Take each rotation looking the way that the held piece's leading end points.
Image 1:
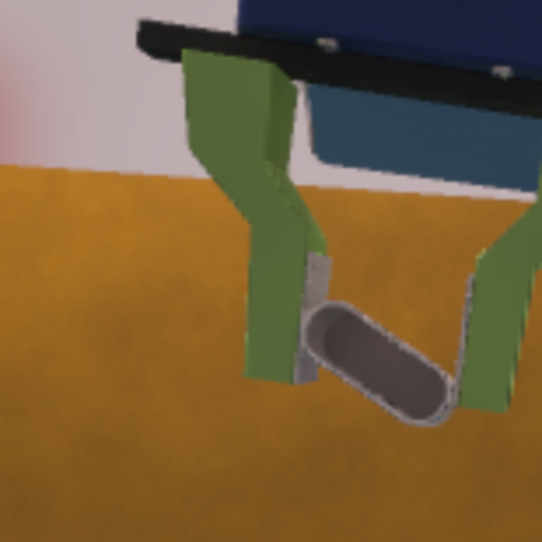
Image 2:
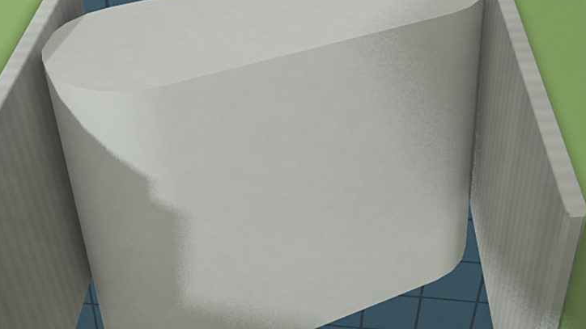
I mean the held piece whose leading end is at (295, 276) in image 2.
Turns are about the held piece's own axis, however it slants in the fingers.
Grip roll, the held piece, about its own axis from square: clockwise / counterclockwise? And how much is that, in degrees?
27.0 degrees counterclockwise
